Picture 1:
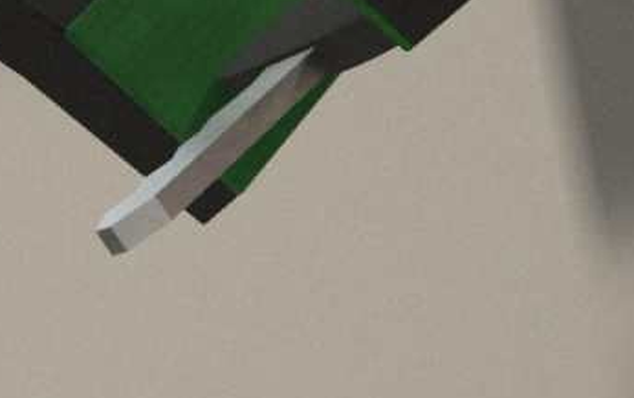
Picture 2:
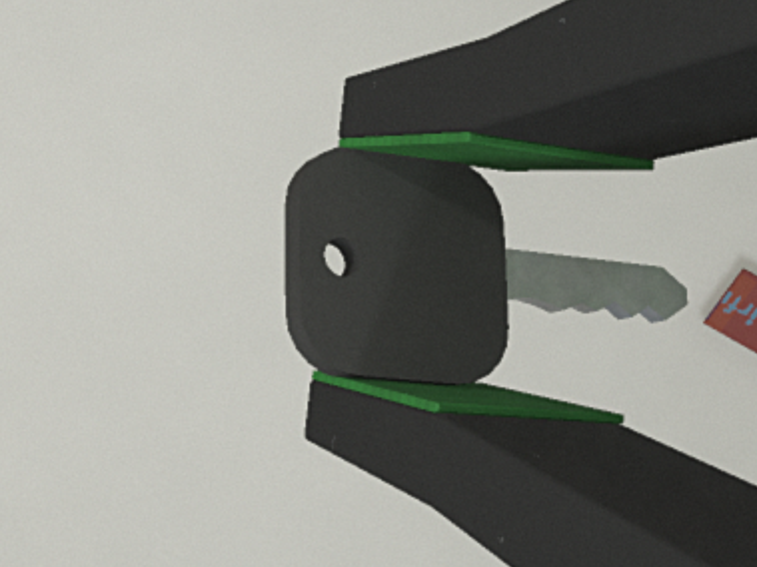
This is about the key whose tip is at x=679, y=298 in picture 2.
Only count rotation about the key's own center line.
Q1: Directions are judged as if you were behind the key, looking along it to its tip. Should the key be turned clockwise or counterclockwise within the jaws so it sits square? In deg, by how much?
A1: Clockwise, 14°

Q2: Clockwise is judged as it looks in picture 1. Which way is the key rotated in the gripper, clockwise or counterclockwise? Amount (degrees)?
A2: Clockwise, 14°
